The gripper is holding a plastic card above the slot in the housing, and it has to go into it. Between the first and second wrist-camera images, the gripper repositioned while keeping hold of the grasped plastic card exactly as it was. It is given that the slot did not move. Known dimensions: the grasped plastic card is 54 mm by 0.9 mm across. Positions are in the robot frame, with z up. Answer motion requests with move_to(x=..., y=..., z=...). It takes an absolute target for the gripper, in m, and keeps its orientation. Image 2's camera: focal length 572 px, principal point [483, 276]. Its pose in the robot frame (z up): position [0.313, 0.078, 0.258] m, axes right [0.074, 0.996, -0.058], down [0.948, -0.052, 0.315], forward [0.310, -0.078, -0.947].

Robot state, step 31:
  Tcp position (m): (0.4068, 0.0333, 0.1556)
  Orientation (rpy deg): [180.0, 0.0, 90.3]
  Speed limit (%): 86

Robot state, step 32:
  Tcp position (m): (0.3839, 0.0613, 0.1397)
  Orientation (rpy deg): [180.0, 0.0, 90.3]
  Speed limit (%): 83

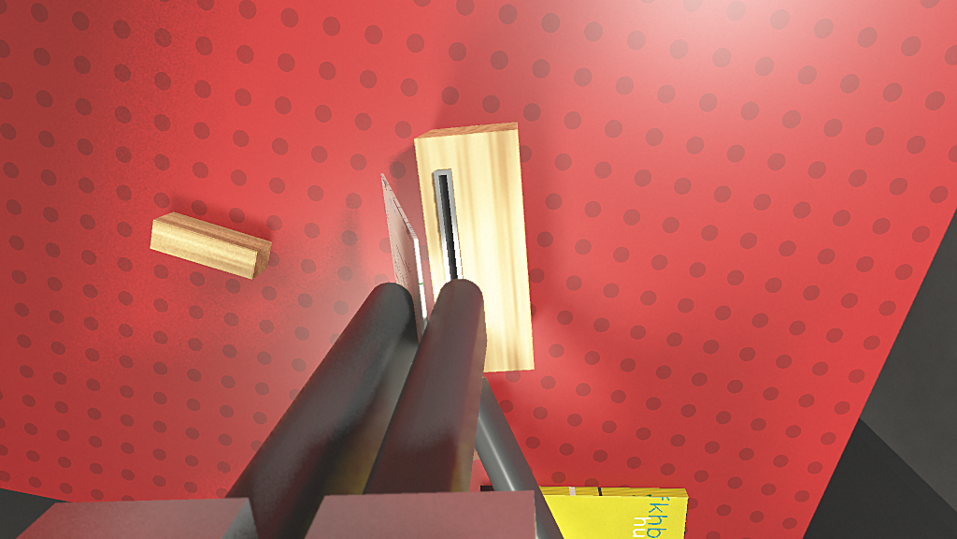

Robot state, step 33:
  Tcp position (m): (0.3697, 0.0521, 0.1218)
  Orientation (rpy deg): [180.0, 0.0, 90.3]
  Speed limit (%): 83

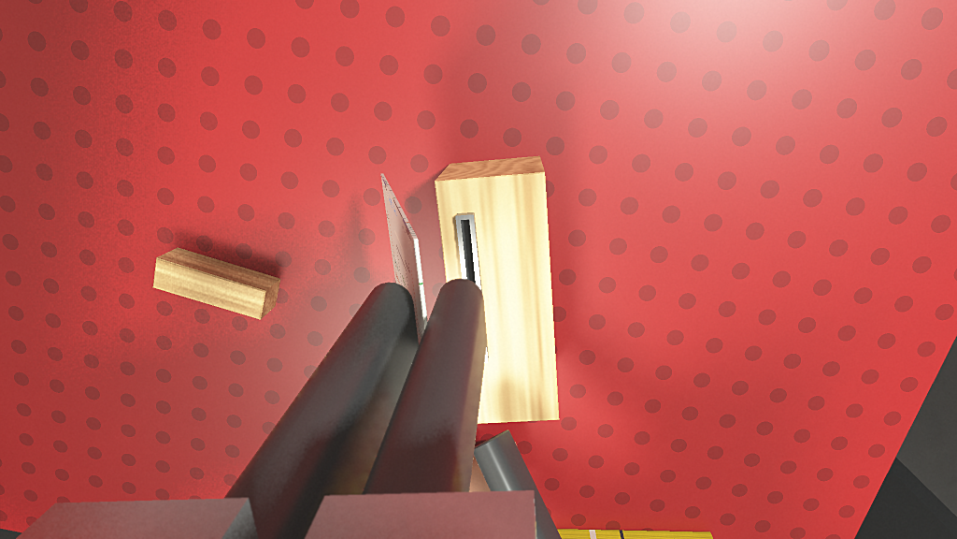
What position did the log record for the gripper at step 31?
(0.4068, 0.0333, 0.1556)
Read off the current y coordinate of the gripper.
0.0521 m
